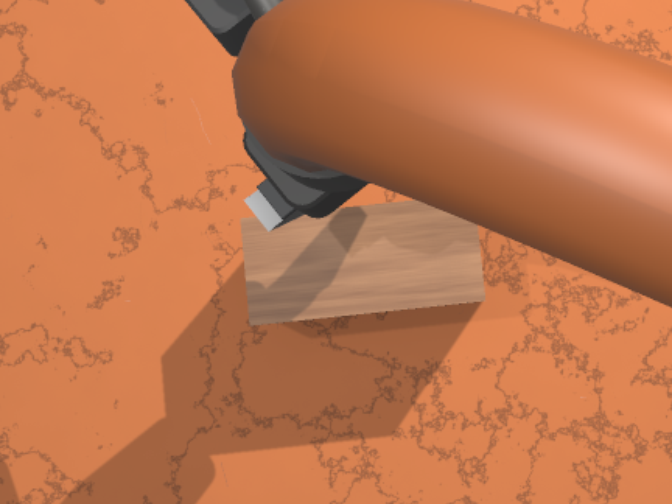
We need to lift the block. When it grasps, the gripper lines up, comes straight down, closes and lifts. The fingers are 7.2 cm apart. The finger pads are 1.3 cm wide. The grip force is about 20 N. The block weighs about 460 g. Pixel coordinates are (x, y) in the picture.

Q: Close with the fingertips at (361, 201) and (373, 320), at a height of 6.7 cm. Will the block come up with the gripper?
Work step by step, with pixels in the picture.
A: Way in: clear.
The fingers overlap it by 2.3 cm from their tips.
Width at the pads: 6.1 cm
Once gripped, the pads press on it head-on.
Weight: about 460 g
Center of mass: (369, 262), 0.2 cm horizontally from the middle of where it's gripped
The pads can hold that.
Answer: Yes
